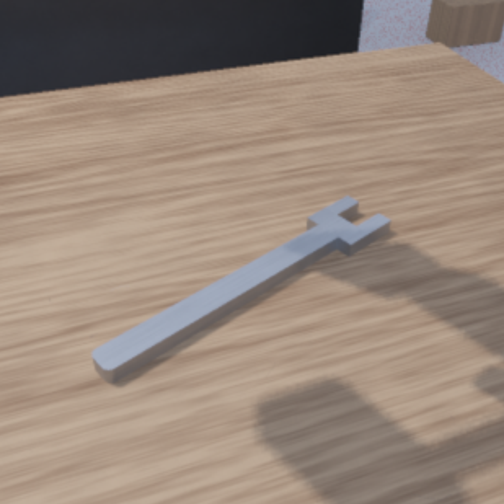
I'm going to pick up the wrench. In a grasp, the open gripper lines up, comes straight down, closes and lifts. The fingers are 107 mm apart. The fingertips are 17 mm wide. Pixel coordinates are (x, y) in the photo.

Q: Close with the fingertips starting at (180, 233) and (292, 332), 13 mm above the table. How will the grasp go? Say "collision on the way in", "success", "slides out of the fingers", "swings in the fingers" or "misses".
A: misses
